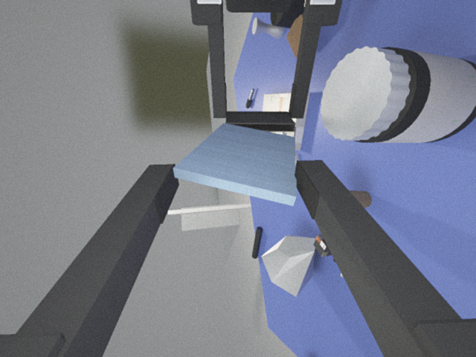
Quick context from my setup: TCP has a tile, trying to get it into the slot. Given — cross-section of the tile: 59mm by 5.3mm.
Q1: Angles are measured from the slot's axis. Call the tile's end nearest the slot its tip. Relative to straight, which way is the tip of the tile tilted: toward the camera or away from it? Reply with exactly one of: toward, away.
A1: away

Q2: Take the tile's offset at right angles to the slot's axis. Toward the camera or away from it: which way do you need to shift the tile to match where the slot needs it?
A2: Away

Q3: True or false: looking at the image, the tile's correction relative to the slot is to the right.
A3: True

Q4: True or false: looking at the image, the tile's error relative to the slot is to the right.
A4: False

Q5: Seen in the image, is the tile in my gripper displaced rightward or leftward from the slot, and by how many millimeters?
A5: Leftward, 3 mm

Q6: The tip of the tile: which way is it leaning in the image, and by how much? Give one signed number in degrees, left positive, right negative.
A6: -12°

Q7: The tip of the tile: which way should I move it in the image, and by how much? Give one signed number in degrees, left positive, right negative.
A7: 12°

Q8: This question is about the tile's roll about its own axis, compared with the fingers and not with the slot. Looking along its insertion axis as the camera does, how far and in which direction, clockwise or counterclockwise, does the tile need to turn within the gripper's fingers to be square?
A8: It needs to turn 8° counterclockwise in the fingers.

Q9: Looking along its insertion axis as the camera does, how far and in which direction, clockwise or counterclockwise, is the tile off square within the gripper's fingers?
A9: It's 8° clockwise off square in the fingers.

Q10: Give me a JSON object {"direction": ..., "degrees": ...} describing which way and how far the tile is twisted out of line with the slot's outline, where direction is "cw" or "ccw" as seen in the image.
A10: {"direction": "cw", "degrees": 7}

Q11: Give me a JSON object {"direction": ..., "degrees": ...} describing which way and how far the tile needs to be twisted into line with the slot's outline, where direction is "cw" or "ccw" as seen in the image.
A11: {"direction": "ccw", "degrees": 7}
